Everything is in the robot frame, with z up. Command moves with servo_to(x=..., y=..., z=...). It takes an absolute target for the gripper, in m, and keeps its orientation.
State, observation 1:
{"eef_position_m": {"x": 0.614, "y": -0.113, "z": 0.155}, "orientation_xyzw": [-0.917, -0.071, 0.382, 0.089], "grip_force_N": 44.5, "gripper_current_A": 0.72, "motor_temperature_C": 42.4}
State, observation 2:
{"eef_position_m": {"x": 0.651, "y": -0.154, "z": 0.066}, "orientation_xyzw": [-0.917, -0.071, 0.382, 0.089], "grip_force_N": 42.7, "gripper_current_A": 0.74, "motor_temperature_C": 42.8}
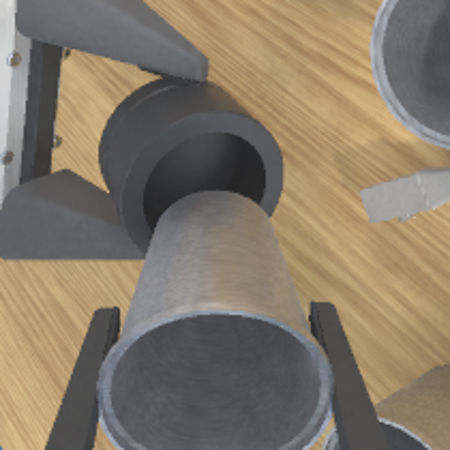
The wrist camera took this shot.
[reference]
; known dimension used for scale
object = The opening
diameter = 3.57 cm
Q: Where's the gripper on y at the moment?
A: -0.154

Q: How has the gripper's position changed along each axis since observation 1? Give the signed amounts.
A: {"x": 0.037, "y": -0.041, "z": -0.089}

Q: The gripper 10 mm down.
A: servo_to(x=0.651, y=-0.154, z=0.056)
